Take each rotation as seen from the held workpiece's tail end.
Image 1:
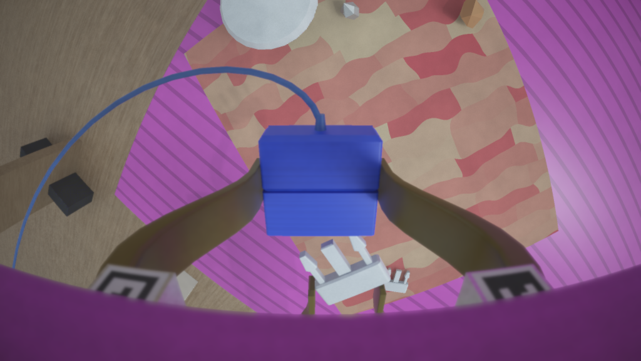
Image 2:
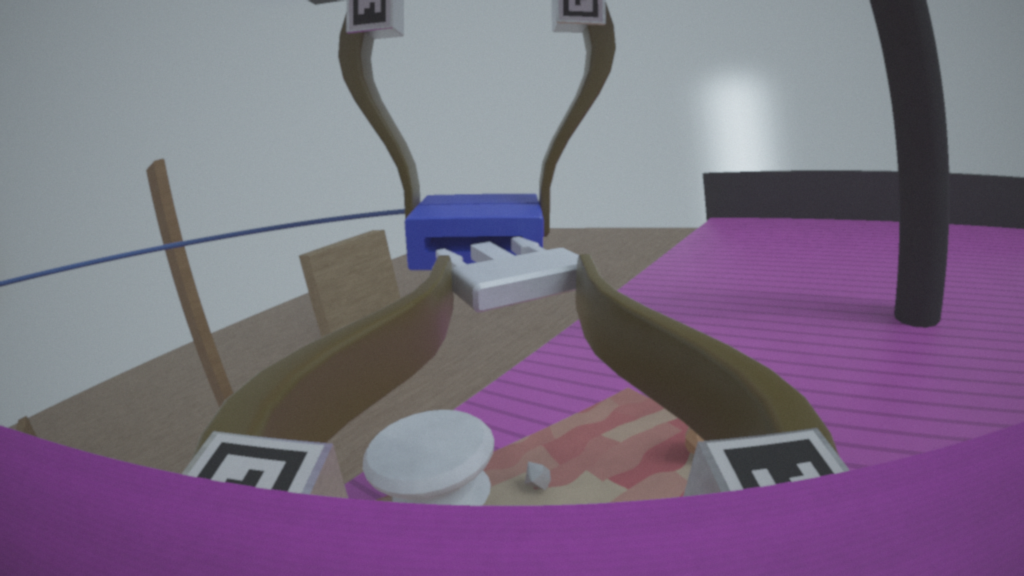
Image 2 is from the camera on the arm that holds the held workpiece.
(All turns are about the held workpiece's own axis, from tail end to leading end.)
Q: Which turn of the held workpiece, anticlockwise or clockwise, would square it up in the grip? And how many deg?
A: 0°
